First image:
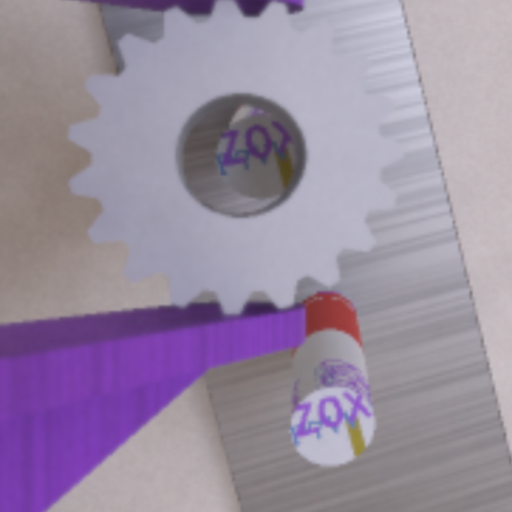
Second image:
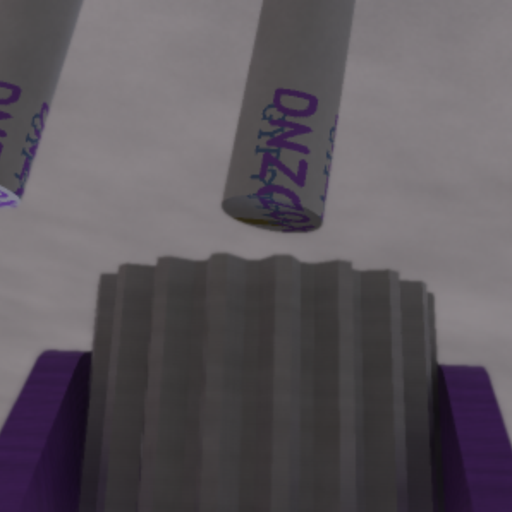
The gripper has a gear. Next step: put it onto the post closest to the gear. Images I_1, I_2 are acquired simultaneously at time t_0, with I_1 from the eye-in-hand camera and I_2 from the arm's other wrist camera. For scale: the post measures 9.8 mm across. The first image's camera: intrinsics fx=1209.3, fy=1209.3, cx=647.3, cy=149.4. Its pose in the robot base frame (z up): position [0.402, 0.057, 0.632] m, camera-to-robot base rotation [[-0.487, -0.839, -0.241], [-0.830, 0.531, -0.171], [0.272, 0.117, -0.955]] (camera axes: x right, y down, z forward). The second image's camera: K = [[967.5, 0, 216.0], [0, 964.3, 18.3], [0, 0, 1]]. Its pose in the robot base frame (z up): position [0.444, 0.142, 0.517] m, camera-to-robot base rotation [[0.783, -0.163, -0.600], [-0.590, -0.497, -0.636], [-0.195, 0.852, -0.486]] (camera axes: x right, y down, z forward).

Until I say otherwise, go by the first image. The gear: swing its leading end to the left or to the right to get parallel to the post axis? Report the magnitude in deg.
4° right
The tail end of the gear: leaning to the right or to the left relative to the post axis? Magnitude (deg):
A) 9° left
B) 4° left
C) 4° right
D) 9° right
C
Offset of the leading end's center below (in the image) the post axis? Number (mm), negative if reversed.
-0.8
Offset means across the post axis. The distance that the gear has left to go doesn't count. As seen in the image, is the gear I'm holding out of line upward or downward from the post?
upward
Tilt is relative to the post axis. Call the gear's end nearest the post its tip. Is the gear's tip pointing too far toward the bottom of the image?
Yes
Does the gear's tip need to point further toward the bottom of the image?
No
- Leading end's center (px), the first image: [239, 159]
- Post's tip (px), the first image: [261, 156]
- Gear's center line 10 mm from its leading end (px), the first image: [240, 157]
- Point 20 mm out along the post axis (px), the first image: [254, 181]
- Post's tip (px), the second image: [271, 214]
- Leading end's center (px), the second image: [264, 292]
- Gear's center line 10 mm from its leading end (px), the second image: [261, 412]
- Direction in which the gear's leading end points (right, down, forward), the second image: [0.05, -0.89, 0.45]
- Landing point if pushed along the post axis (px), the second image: [278, 209]
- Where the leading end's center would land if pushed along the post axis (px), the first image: [242, 150]
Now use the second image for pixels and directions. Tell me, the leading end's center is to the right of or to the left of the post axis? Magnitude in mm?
0.6 mm right
